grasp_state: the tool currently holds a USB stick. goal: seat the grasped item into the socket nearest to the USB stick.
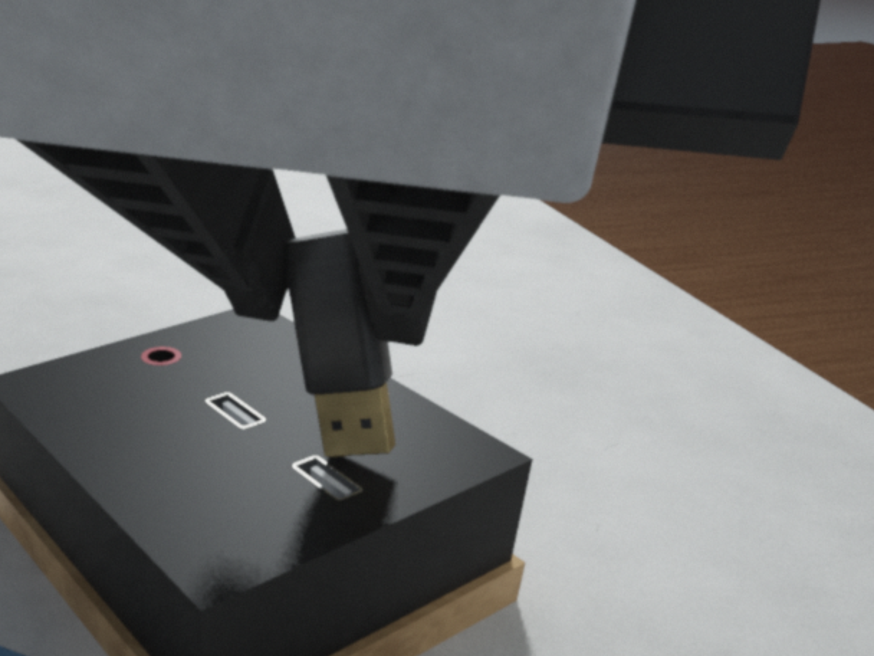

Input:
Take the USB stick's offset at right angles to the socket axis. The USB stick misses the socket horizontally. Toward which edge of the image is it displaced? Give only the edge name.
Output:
right
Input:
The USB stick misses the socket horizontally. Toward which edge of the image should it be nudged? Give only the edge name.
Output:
left
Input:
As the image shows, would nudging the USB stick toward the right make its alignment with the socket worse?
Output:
Yes
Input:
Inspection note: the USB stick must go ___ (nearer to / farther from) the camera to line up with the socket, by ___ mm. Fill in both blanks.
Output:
Nearer to, 5.8 mm
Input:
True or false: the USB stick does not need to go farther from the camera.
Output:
True
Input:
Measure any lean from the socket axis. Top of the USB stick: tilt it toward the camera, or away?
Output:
Toward
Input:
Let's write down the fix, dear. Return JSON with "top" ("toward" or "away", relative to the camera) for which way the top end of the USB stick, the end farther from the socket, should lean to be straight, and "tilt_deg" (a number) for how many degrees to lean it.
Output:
{"top": "toward", "tilt_deg": 15.0}
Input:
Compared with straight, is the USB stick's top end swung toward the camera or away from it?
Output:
The top end is swung away from the camera.
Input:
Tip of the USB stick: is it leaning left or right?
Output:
Right.
